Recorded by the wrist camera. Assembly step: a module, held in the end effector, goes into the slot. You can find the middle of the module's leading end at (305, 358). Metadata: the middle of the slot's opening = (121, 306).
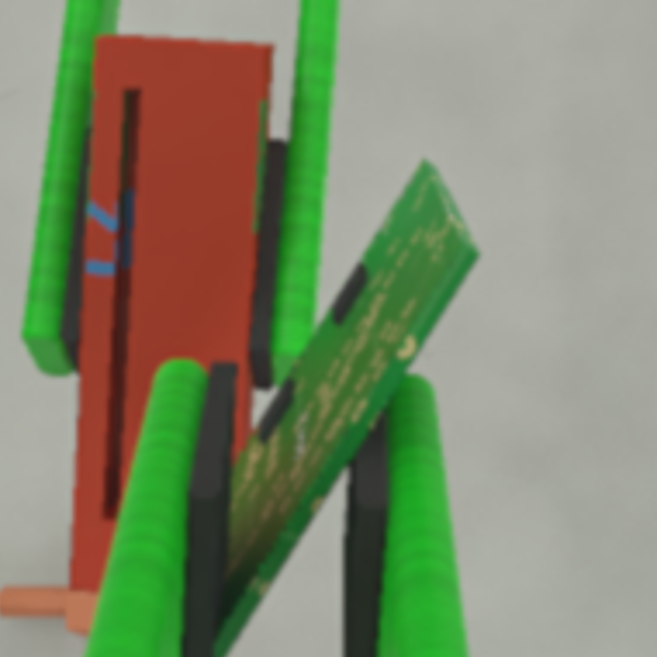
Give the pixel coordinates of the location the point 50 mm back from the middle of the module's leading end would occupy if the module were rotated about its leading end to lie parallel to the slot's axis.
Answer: (277, 474)

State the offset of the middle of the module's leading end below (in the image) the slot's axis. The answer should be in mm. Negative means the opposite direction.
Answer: 3.1

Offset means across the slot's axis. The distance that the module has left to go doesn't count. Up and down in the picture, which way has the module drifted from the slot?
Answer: Down

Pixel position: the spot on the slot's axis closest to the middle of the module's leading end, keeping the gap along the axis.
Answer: (102, 328)

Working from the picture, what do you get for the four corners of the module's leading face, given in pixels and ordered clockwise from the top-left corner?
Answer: (419, 161), (432, 169), (194, 550), (182, 542)

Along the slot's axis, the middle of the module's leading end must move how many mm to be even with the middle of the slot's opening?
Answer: Hard to tell from nearly end-on: probably 5 to 28 mm. A look from the side would help.

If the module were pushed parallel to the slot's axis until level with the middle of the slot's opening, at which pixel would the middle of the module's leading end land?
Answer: (311, 334)

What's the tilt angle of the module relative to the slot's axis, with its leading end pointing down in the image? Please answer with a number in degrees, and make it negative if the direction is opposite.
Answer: -2

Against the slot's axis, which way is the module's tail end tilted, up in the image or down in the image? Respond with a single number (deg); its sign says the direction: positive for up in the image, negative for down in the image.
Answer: -2

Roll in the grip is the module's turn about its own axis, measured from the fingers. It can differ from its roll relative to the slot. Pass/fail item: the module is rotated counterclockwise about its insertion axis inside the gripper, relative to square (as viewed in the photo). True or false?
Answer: False

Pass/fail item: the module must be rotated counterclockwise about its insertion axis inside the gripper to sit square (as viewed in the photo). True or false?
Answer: True

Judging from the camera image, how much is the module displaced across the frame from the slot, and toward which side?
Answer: 22.1 mm toward the right

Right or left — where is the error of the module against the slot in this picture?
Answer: Right

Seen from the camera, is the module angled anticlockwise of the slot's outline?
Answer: No

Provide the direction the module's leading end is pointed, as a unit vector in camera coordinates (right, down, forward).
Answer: [0.00, -0.13, 0.99]

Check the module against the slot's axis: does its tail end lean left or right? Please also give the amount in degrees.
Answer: Right, 2°

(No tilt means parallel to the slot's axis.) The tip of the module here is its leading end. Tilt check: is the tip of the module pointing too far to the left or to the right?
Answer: left
